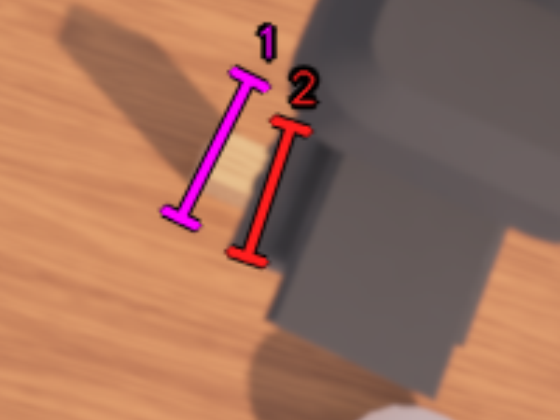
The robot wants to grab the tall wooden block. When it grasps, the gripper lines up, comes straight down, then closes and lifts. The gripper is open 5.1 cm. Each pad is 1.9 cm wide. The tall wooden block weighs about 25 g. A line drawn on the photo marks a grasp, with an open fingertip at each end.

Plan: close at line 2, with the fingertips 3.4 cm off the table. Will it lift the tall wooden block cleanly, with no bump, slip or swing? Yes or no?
Yes
